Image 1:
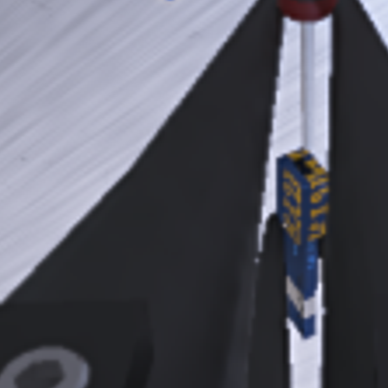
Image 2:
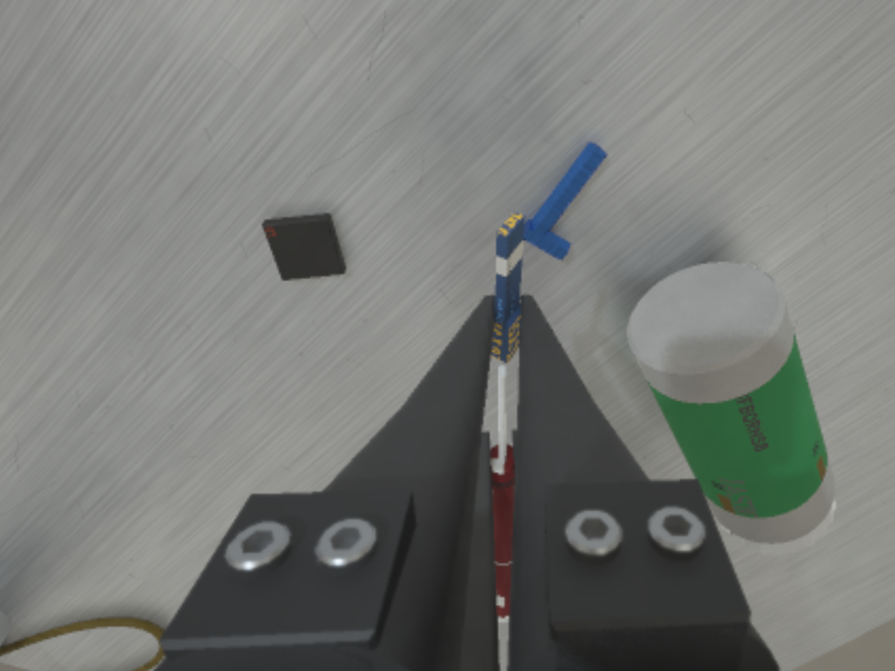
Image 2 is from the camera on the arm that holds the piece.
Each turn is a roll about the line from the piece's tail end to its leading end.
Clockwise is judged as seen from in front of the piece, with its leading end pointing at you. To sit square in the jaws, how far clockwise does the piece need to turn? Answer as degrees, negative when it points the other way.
+27
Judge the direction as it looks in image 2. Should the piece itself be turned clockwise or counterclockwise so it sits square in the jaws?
Counterclockwise
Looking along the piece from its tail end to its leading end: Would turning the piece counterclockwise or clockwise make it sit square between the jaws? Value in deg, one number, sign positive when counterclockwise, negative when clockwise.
+27
